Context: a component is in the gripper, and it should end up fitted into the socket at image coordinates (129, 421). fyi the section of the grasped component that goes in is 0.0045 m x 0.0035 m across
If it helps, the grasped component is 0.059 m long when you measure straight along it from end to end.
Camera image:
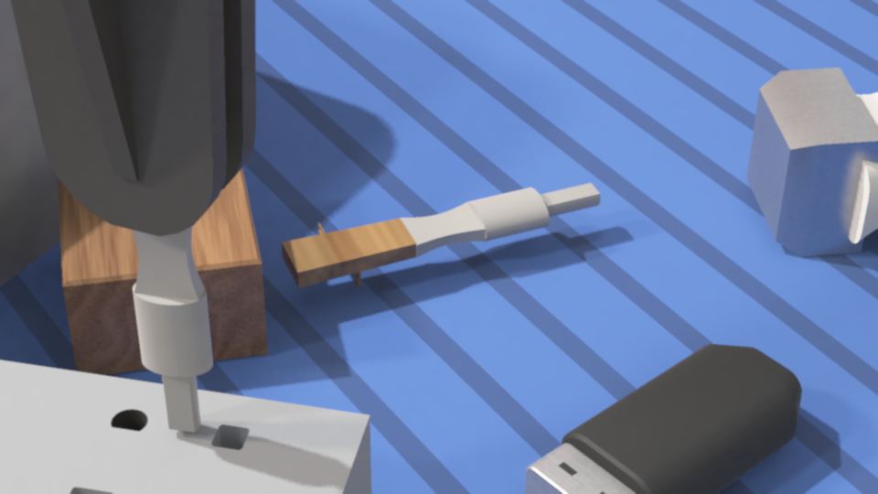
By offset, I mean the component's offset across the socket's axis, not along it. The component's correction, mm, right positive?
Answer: -7 mm
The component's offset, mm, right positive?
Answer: 7 mm
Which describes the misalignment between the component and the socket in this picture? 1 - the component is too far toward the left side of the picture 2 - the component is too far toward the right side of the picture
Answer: 2
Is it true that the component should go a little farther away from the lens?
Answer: Yes
